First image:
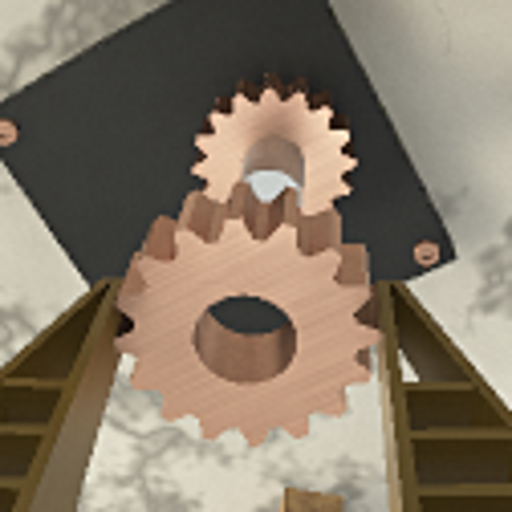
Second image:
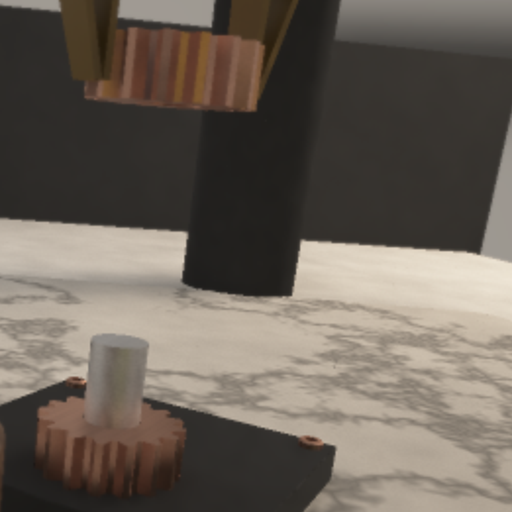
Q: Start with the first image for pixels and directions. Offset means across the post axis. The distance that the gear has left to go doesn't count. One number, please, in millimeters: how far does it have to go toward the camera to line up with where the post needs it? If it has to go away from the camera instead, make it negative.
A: -7.8 mm
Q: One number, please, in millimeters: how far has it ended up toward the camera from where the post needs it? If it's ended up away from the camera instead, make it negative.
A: +7.8 mm
